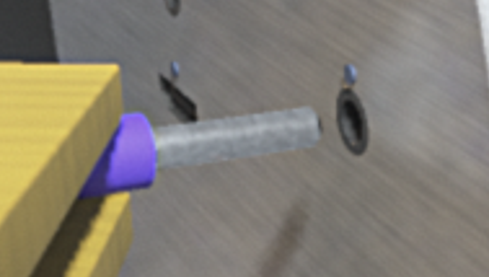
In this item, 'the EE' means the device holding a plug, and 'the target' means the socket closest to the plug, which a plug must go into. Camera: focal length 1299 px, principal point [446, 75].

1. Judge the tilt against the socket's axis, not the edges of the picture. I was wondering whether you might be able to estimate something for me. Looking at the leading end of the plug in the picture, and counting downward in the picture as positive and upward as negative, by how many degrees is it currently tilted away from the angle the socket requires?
+4°
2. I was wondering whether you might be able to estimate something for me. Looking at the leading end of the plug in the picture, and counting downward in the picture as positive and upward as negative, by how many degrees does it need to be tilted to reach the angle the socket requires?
-4°
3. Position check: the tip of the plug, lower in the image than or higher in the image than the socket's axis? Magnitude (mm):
0 mm
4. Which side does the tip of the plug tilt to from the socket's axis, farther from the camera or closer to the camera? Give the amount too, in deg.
2° farther
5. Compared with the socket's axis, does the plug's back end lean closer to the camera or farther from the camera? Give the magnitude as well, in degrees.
2° closer
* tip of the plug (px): [315, 126]
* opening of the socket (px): [352, 121]
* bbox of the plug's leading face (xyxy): [309, 112, 321, 140]
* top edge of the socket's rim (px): [347, 99]
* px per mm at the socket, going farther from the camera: 4.2
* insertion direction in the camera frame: [0.85, -0.18, 0.50]
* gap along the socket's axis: 4 mm
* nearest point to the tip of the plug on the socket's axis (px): [318, 128]
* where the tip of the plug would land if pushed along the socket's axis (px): [348, 119]
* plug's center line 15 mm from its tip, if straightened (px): [172, 157]
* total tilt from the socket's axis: 4°
